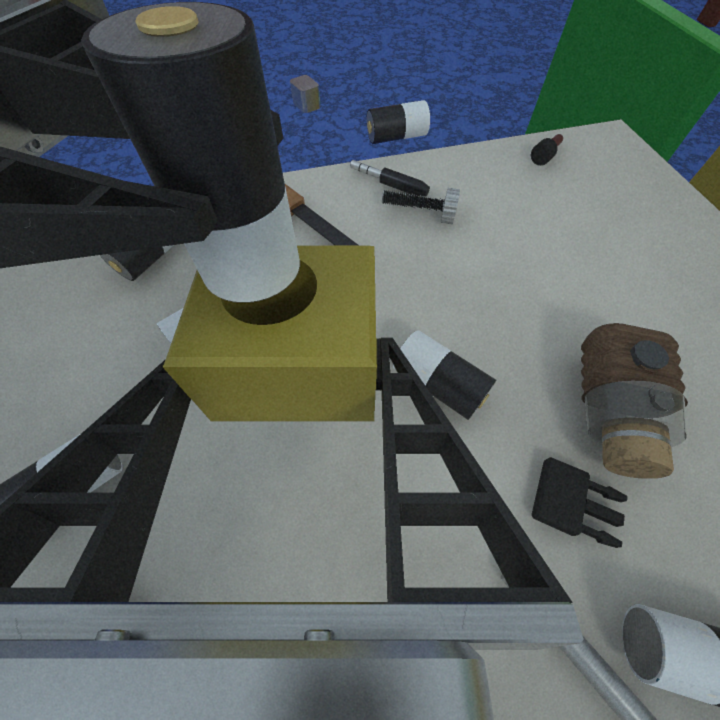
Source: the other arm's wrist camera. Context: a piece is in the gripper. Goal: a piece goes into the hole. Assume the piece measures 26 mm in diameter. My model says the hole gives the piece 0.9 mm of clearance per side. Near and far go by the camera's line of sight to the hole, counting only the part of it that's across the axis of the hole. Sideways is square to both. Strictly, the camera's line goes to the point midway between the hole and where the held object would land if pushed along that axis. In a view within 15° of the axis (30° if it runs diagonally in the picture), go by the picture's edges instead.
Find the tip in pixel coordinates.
(251, 266)

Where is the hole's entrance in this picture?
(269, 287)

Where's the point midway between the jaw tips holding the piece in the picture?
(245, 171)

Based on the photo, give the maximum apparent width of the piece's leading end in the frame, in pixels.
98 px

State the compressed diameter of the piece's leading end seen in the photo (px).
66 px

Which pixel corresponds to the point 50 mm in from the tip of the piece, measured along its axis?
(169, 26)

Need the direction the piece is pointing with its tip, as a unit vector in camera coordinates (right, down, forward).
[0.00, 0.53, 0.85]

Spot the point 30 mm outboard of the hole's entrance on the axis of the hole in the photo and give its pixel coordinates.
(239, 191)

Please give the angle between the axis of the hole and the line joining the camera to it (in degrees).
46 degrees

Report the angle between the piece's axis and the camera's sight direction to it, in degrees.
49 degrees

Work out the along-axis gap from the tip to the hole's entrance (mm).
8.0 mm

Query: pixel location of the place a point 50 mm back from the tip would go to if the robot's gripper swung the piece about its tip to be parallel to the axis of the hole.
(168, 26)

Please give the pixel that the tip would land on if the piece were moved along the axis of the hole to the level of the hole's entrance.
(259, 287)

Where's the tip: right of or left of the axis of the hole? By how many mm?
left, 2.8 mm

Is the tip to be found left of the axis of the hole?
yes

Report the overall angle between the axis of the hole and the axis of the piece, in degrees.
0 degrees
